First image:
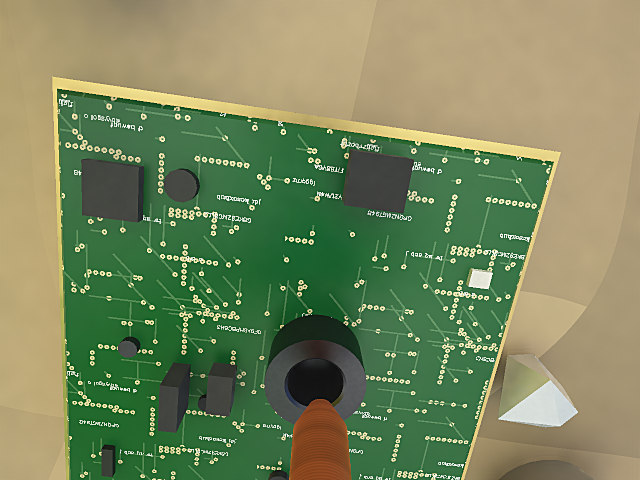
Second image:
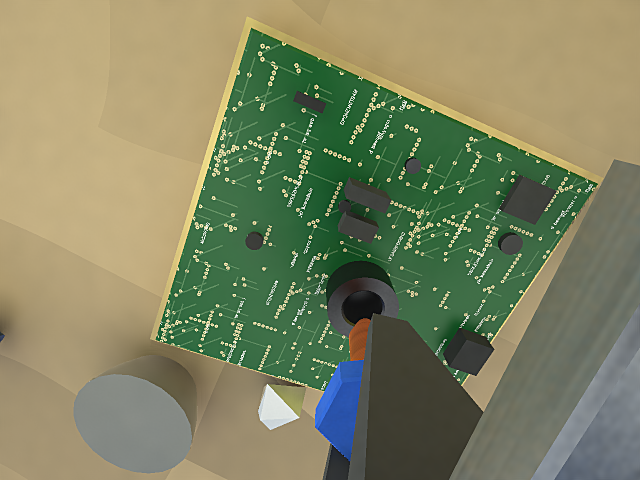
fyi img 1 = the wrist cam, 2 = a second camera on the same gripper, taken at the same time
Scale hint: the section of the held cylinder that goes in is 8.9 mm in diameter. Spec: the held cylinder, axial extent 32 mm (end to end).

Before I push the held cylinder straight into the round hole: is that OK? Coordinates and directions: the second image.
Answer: Yes. It's lined up and straight, so guide it straight in.
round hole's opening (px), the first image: (315, 385)
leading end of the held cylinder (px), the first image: (320, 409)
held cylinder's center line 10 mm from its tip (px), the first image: (320, 456)
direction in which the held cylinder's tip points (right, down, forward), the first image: [0.00, -0.31, 0.95]
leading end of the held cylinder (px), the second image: (364, 325)
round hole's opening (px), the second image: (363, 309)
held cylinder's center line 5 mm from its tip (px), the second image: (366, 337)
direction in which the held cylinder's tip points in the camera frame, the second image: [0.02, -0.36, 0.93]
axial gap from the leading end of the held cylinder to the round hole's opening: 6.6 mm
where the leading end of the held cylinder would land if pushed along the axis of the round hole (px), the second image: (361, 311)
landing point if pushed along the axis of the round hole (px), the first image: (319, 386)
